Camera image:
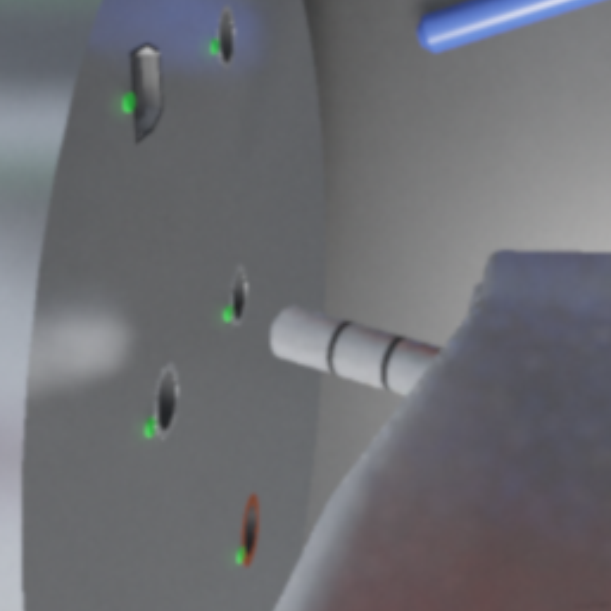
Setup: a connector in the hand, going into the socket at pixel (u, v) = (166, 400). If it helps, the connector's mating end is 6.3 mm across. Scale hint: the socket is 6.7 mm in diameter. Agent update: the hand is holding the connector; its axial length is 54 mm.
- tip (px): x=281, y=329
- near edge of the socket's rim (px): x=157, y=400
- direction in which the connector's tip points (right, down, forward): [-0.89, -0.16, 0.42]
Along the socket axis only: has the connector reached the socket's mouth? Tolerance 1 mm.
no
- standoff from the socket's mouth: 10 mm
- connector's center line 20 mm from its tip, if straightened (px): x=443, y=332
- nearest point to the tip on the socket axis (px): x=253, y=402
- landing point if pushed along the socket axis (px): x=202, y=327
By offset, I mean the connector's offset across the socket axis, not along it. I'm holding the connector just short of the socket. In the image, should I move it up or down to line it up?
down
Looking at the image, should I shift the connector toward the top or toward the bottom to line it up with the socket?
Shift it toward the bottom of the image.
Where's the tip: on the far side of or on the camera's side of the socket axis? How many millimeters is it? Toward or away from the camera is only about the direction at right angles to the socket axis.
far side, 12 mm
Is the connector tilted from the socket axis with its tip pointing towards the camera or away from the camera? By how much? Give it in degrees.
away, 21.4°
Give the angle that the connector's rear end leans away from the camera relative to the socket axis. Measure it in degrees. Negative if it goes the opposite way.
-21.4
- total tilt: 25.0°
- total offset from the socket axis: 14 mm
